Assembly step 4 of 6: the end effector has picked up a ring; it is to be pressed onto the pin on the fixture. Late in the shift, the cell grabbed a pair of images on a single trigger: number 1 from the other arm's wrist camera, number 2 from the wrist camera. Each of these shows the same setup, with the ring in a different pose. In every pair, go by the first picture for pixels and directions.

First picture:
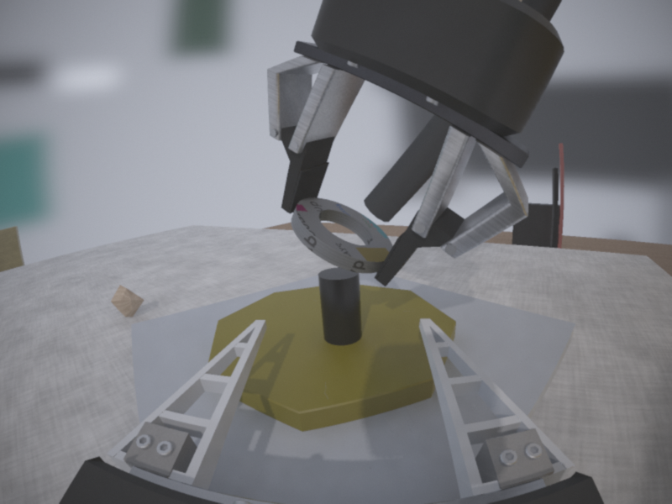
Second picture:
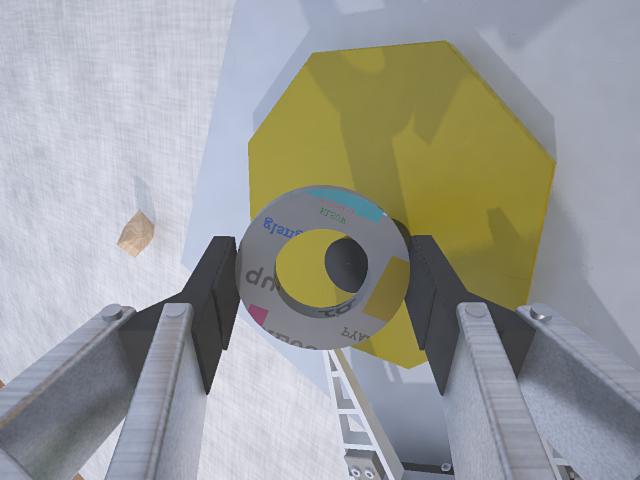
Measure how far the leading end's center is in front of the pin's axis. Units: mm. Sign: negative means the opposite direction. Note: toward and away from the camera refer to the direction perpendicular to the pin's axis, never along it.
-5.2
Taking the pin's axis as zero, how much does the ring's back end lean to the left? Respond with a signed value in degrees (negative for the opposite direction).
-28
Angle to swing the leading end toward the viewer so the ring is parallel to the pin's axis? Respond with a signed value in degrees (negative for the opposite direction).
19
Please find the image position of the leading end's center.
[340, 238]
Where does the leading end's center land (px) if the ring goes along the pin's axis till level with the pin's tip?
[342, 269]

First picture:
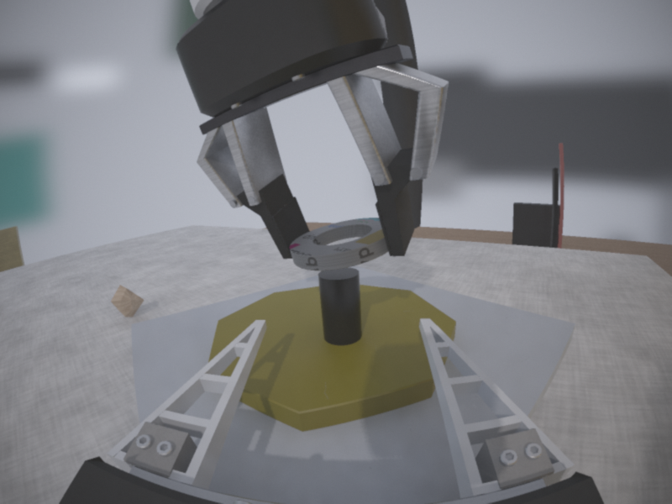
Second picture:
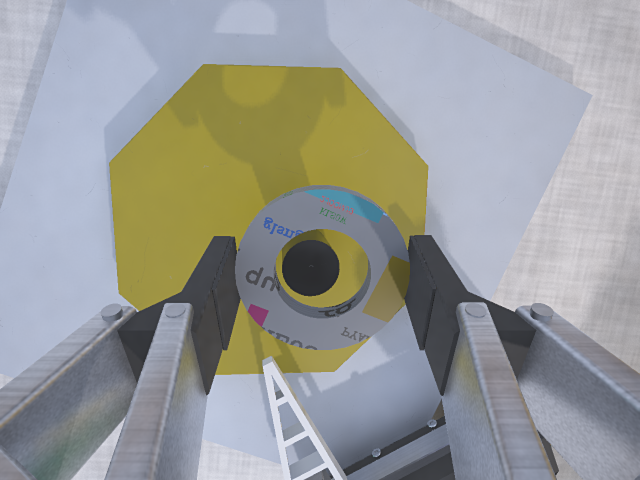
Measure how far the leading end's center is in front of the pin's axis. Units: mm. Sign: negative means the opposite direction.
-2.1
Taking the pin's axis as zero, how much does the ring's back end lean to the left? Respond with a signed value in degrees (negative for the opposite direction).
9
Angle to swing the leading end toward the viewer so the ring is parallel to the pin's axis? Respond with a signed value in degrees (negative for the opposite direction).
6
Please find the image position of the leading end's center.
[345, 247]
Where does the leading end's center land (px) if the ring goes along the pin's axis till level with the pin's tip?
[346, 271]

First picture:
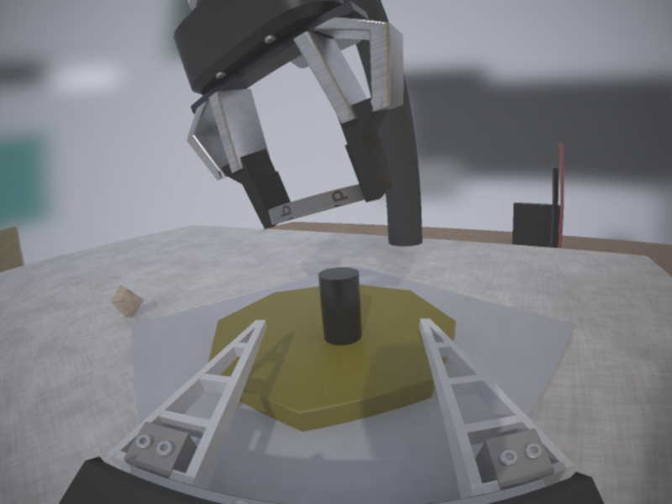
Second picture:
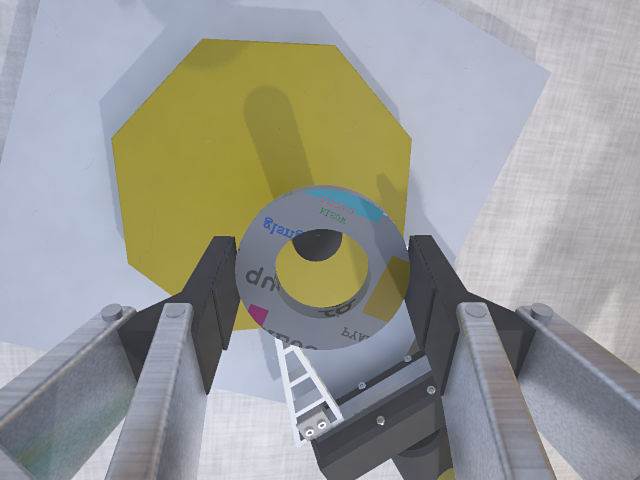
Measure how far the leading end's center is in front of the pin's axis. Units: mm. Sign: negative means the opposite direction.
-3.1
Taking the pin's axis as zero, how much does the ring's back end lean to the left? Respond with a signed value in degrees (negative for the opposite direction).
11
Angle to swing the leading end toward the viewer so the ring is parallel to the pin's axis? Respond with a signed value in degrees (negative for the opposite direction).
-5
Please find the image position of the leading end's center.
[324, 210]
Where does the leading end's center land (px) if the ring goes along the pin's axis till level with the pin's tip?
[329, 271]
